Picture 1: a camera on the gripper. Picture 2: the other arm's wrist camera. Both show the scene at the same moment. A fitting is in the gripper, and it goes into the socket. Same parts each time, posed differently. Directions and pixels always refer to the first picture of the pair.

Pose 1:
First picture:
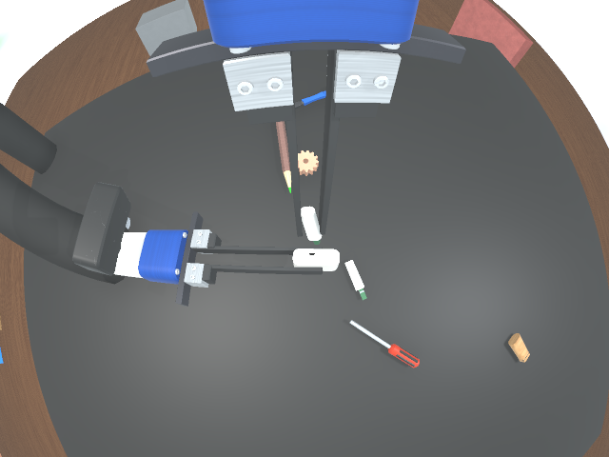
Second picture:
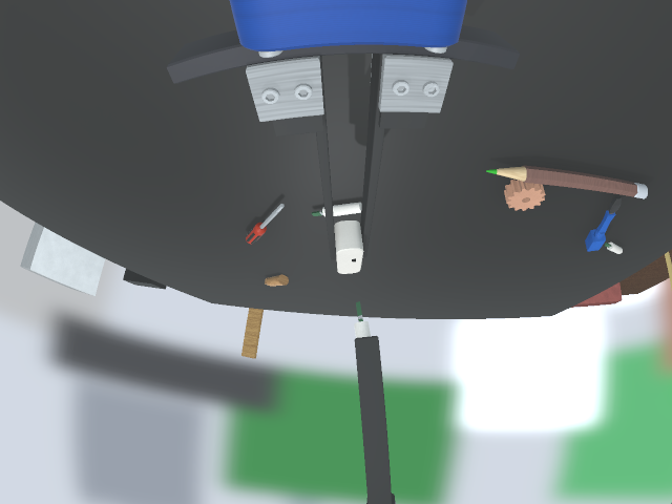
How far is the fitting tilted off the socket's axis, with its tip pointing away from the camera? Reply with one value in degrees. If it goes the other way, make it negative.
-2
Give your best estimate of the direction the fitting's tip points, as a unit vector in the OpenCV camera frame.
[0.17, 0.47, 0.86]

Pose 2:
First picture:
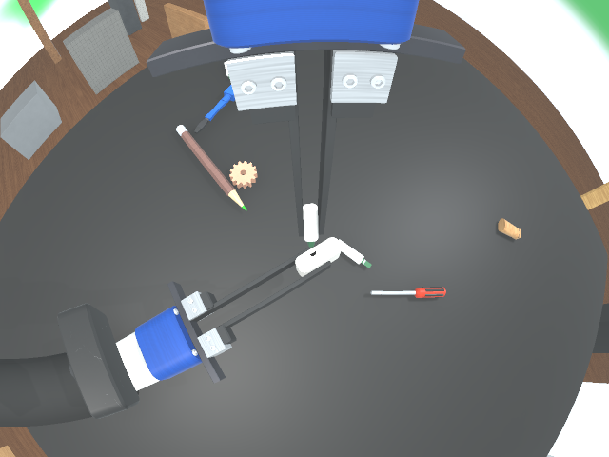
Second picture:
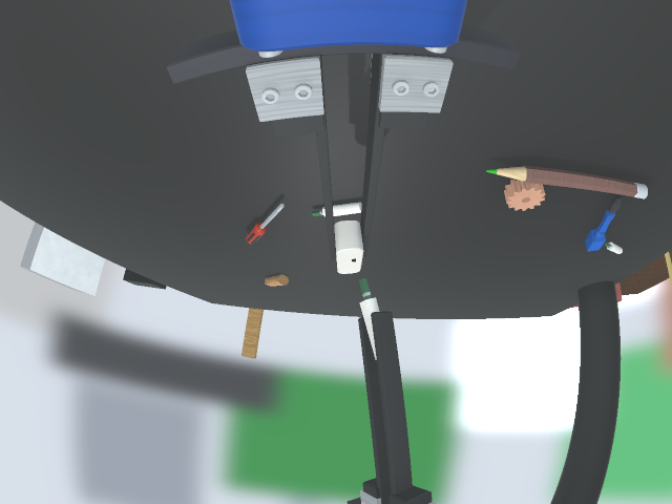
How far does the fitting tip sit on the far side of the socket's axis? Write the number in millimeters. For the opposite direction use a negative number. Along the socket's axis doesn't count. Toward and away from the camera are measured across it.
2
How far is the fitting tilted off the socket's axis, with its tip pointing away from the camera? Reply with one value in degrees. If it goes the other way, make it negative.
-9
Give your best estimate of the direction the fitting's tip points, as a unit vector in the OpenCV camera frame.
[0.04, 0.56, 0.83]
